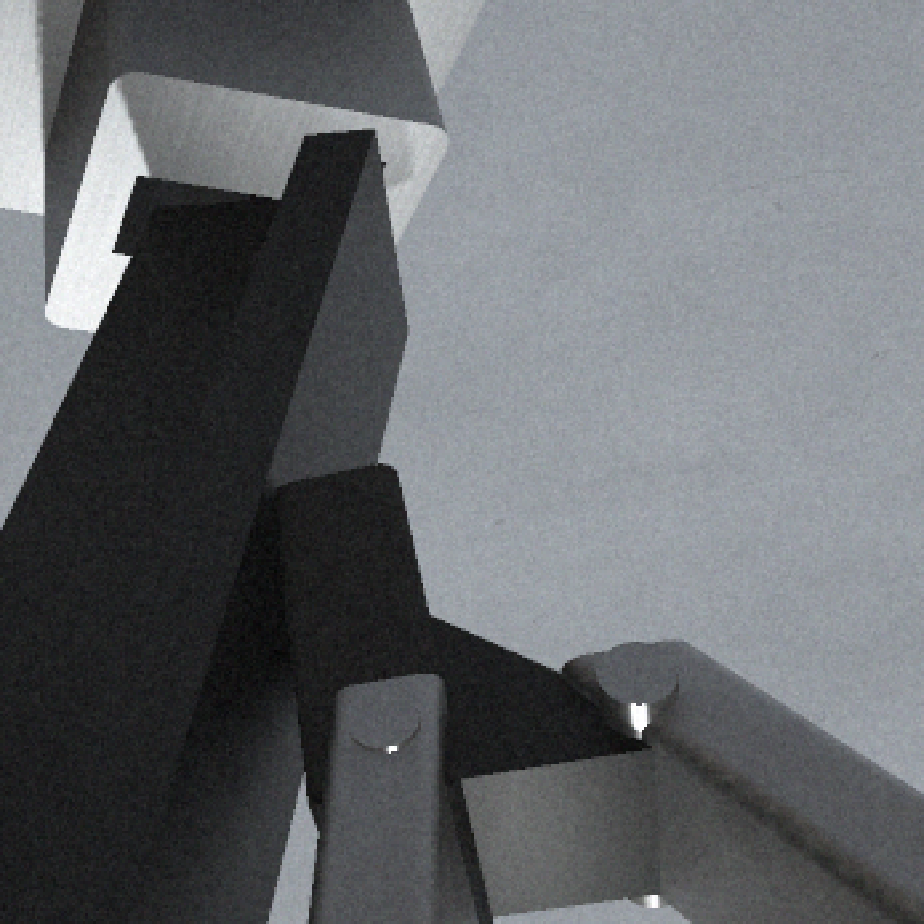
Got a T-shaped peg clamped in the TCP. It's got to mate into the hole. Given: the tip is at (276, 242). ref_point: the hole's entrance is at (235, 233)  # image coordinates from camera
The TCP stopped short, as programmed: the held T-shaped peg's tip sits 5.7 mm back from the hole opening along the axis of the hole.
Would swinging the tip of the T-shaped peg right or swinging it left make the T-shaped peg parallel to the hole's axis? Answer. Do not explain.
left
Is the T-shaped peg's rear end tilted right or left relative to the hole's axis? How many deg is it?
17° left
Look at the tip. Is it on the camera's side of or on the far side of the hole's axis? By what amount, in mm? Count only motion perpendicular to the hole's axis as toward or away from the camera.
3 mm to the camera's side
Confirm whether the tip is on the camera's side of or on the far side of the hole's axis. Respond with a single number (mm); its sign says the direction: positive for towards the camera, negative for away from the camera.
3
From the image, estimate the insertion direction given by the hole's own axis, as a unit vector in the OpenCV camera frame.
[-0.03, -0.78, 0.62]
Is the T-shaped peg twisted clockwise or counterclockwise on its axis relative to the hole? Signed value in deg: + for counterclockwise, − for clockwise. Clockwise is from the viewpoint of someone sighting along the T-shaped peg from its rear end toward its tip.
30
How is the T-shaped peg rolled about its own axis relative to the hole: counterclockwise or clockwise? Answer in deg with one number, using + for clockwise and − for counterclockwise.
-30
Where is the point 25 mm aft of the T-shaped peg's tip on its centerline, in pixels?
(219, 398)
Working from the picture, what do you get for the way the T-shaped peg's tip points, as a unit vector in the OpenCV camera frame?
[0.29, -0.68, 0.67]
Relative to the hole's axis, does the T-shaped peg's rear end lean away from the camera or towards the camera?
towards
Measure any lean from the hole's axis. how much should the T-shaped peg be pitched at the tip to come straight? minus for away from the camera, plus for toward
+9°
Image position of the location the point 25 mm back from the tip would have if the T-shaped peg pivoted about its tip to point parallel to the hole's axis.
(305, 424)
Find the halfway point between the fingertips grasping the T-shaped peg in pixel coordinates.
(104, 608)
